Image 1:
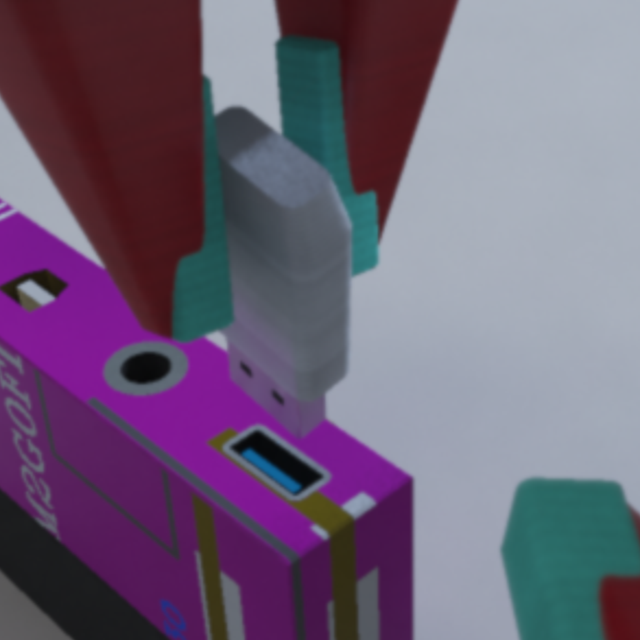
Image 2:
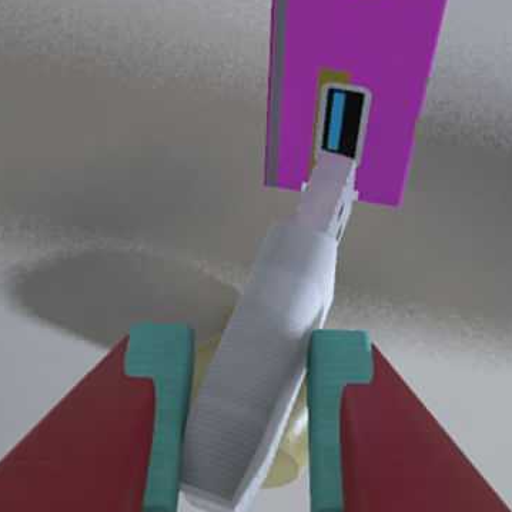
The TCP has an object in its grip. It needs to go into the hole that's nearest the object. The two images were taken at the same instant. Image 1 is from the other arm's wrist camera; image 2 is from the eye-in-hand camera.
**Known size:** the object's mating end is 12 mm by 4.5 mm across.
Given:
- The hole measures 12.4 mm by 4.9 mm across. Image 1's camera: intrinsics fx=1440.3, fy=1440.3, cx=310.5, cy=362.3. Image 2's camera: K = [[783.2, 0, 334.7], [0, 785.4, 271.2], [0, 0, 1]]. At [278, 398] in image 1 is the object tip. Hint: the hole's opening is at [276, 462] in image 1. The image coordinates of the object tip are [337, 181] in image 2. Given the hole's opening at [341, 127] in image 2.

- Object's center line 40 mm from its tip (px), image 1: [264, 170]
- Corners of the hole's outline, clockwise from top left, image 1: [227, 447], [257, 428], [325, 476], [295, 497]
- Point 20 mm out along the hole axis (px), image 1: [265, 331]
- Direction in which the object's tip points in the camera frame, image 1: [0.01, 0.56, 0.83]
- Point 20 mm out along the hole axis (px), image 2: [321, 234]
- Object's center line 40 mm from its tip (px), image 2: [216, 483]
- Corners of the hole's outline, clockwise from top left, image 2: [327, 86], [365, 92], [354, 164], [319, 158]
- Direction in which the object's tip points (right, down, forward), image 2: [0.32, -0.84, 0.44]
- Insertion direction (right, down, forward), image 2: [0.12, -0.75, 0.65]
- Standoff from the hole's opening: 10 mm
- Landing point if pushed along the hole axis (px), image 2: [346, 130]
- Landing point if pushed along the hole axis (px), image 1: [283, 461]

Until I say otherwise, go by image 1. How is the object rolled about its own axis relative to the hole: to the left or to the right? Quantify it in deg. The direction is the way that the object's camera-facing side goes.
Right, 1 degree

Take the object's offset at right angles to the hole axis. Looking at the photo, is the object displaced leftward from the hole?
No

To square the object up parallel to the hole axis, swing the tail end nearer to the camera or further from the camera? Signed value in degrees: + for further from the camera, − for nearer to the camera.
17

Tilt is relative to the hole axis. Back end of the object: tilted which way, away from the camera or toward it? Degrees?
Toward the camera, 17°
